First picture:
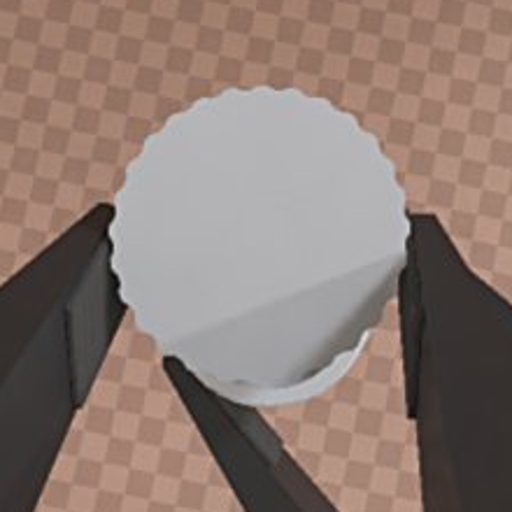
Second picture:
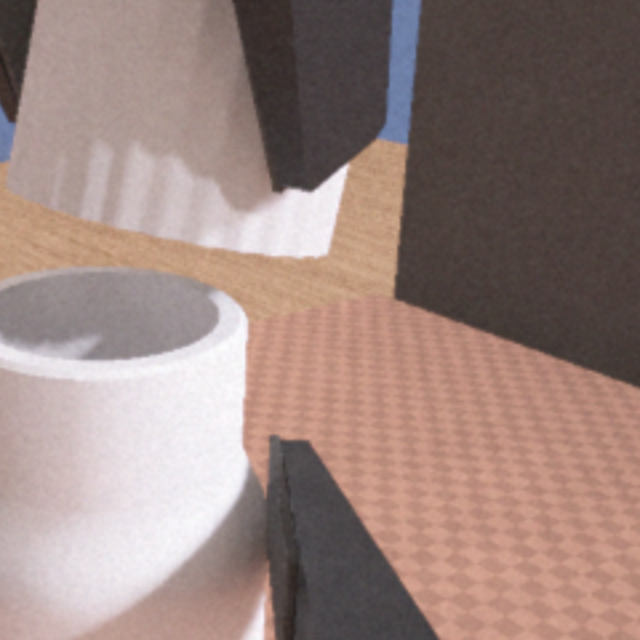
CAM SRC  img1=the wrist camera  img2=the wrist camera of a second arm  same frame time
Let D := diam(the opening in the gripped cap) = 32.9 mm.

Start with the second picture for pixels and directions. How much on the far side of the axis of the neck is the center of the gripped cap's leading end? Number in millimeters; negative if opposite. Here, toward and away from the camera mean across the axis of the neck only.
6.6
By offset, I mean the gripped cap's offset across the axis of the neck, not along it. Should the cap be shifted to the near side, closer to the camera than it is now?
Yes
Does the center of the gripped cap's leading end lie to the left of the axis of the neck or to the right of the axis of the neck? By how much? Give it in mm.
Right, 7.5 mm
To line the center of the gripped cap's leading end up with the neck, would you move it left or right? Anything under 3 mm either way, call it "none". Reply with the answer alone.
Left
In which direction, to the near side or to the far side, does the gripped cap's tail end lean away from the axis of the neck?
Far side
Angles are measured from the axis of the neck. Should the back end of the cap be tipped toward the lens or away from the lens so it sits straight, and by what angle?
Toward the lens, 9°
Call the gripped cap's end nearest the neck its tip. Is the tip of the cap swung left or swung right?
It's swung left.
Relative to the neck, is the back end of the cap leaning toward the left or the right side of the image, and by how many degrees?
Toward the right side, 11 degrees
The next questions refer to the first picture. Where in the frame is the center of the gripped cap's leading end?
(269, 250)
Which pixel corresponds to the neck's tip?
(269, 305)
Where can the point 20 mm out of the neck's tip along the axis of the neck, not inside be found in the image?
(258, 334)
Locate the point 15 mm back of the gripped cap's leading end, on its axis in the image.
(264, 237)
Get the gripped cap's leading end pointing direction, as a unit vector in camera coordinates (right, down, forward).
[-0.05, 0.27, 0.96]
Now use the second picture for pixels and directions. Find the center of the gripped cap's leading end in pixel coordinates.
(168, 216)
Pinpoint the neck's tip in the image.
(99, 311)
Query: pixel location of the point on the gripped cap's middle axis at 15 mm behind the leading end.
(195, 84)
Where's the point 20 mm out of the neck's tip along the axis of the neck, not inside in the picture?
(99, 131)
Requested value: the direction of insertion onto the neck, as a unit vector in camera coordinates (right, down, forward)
[-0.03, 0.94, 0.33]
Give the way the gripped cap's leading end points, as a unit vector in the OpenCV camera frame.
[-0.20, 0.96, 0.17]
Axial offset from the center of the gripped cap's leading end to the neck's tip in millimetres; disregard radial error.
9.1 mm
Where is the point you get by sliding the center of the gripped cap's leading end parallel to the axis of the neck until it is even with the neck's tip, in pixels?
(166, 291)
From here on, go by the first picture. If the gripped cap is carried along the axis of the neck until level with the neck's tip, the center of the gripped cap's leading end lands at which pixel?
(274, 242)
